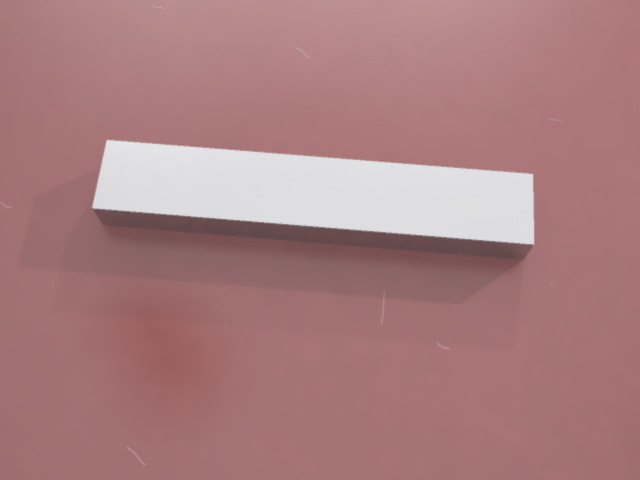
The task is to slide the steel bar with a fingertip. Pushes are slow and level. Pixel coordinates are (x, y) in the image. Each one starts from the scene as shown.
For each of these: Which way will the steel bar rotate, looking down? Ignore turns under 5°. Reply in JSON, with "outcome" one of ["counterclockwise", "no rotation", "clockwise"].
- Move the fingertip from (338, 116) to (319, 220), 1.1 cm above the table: {"outcome": "clockwise"}
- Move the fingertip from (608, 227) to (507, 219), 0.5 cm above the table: {"outcome": "no rotation"}
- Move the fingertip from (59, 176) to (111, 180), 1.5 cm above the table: {"outcome": "no rotation"}
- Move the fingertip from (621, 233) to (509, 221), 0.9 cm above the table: {"outcome": "no rotation"}
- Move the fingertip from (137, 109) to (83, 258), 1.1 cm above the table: {"outcome": "counterclockwise"}
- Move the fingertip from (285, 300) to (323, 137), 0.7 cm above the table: {"outcome": "clockwise"}
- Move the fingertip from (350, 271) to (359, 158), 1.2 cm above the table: {"outcome": "counterclockwise"}
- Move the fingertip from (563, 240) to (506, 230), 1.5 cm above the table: {"outcome": "no rotation"}
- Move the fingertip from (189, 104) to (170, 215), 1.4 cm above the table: {"outcome": "counterclockwise"}
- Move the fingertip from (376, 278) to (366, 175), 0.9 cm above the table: {"outcome": "counterclockwise"}
